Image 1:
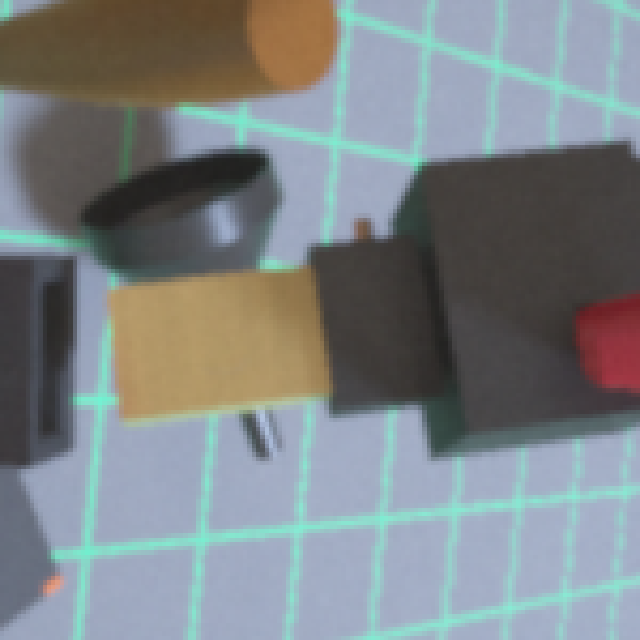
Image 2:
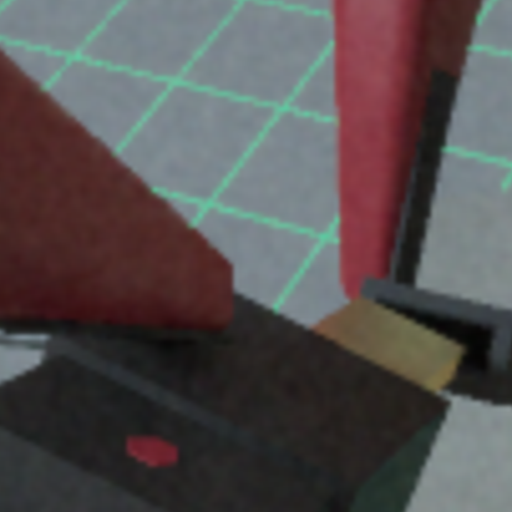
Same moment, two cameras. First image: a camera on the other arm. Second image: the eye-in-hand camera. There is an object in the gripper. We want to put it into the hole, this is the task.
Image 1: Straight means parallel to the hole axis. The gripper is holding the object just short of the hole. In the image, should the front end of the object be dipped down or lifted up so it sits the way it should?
up
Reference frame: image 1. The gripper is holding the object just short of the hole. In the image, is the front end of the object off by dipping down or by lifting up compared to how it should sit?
down
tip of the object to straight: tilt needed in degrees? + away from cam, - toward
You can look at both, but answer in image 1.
+17.5°
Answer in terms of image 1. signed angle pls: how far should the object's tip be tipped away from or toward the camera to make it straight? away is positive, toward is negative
+17.5°
